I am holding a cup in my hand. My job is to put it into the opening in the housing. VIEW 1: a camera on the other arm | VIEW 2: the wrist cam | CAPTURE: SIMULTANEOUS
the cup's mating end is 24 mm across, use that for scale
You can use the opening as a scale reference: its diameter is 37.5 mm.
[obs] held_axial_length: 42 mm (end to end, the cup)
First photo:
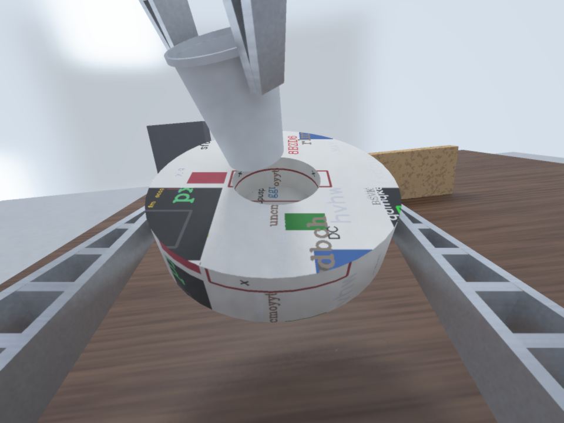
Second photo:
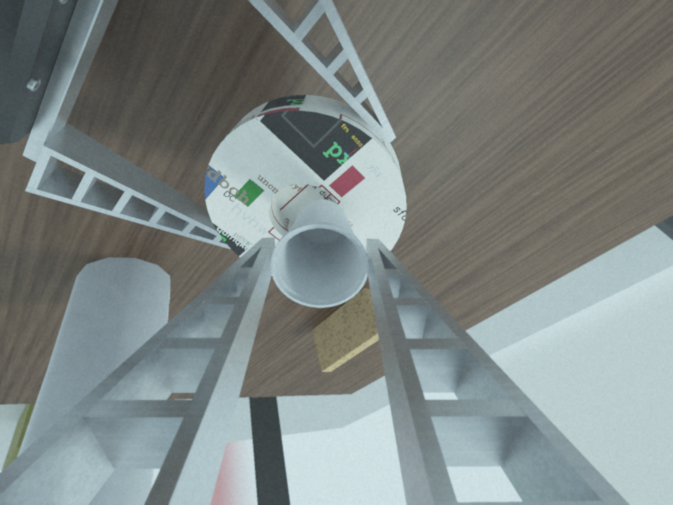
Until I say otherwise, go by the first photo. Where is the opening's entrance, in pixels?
(276, 178)
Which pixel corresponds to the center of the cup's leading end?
(255, 154)
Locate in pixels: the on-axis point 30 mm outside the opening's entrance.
(275, 105)
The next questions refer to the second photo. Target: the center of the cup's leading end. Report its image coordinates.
(322, 222)
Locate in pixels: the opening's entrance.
(304, 216)
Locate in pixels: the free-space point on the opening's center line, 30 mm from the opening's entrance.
(296, 254)
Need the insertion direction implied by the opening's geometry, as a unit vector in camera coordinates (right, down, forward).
[0.06, -0.65, 0.76]
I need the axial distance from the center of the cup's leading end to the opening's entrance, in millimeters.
8.4 mm
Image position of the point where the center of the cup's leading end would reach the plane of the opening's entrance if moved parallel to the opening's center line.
(324, 213)
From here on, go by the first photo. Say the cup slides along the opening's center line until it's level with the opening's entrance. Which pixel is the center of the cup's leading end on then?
(257, 171)
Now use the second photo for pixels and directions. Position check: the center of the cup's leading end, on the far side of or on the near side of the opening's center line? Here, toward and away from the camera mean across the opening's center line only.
Near side
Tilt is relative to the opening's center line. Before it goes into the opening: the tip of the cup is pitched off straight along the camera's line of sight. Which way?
Away from the lens
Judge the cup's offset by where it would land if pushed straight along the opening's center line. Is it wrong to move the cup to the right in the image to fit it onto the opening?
Yes
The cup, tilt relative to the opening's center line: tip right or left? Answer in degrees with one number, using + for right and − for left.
-2
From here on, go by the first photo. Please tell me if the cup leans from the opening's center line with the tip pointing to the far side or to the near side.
Far side
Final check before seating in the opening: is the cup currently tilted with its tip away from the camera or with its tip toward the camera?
It is tilted with its tip 4° away from the camera.
